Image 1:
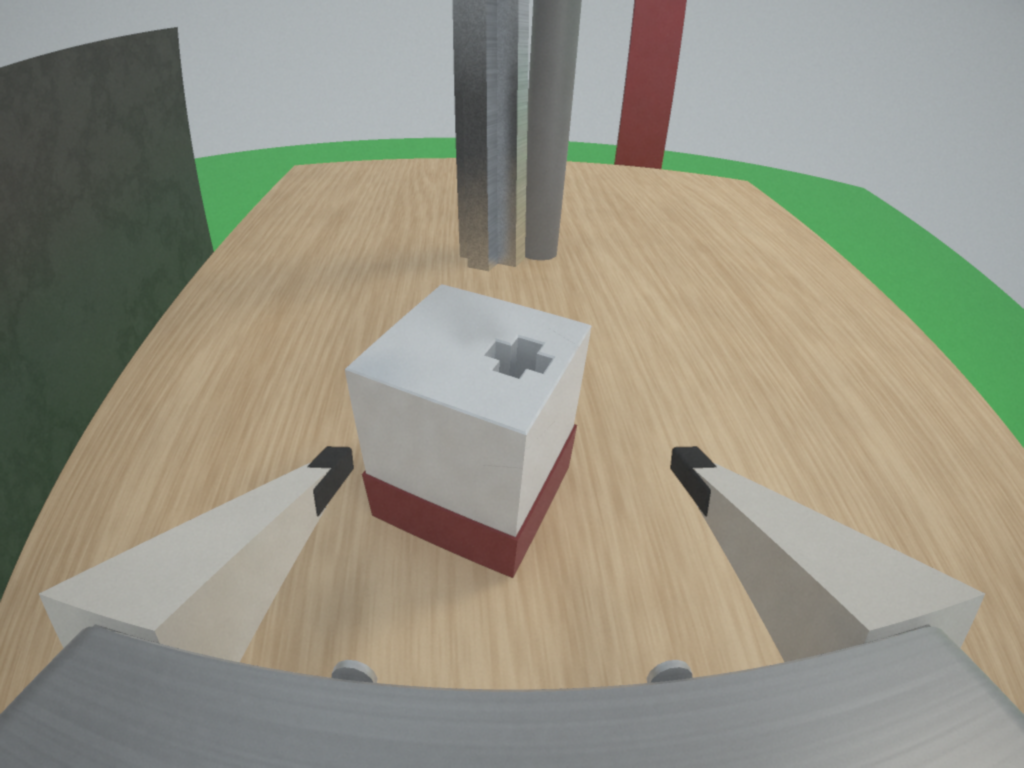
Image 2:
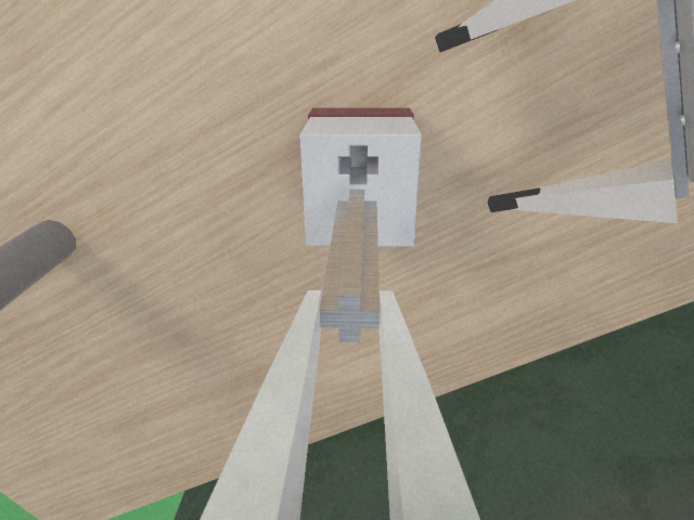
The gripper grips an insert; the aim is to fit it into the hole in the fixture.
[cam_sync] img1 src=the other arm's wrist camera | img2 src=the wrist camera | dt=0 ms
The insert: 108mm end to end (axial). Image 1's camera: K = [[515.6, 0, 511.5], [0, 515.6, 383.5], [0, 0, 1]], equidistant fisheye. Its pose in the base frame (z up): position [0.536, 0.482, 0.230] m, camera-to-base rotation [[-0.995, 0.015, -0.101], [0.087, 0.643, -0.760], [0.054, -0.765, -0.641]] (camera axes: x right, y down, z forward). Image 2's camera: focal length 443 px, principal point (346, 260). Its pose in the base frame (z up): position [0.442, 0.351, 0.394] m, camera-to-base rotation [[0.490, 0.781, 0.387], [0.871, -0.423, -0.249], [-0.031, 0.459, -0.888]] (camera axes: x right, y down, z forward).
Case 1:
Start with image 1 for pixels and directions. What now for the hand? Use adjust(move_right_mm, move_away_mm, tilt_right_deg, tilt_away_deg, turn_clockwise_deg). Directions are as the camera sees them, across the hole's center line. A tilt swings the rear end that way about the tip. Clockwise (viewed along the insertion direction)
adjust(12.7, -5.7, 3, -2, 0)

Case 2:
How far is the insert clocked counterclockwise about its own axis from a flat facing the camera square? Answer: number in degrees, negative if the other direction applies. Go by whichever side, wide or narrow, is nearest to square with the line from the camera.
-26
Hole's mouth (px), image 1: (518, 355)
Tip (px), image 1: (492, 257)
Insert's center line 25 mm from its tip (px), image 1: (491, 195)
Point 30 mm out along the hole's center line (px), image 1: (523, 293)
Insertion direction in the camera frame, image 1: [-0.05, 0.77, 0.64]
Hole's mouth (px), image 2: (358, 165)
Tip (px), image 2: (357, 207)
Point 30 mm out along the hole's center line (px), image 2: (358, 179)
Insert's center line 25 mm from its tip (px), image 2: (356, 226)
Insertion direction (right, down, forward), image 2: [0.03, -0.46, 0.89]
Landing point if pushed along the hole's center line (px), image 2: (357, 185)
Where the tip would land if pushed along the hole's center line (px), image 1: (488, 345)

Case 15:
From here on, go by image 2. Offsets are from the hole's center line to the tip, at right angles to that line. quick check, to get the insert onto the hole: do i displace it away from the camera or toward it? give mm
toward the camera, 13.9 mm

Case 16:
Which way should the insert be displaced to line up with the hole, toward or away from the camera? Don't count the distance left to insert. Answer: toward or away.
toward
